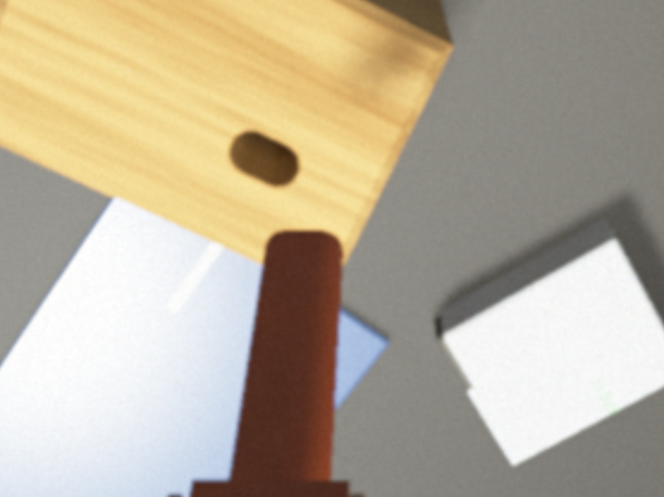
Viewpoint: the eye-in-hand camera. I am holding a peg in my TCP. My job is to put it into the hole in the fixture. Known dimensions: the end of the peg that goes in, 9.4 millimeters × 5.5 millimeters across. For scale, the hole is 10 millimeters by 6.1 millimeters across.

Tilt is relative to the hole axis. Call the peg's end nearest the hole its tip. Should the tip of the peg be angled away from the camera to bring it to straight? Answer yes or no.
yes
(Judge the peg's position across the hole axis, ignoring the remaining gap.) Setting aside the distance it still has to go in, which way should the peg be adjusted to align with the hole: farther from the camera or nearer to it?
Nearer
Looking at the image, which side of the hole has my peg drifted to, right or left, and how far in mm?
Right, 6.5 mm
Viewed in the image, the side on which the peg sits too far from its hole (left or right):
Right
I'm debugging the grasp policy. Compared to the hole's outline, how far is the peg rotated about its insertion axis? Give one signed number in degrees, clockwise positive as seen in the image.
-26°
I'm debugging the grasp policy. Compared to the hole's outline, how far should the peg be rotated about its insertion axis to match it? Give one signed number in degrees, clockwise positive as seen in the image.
26°
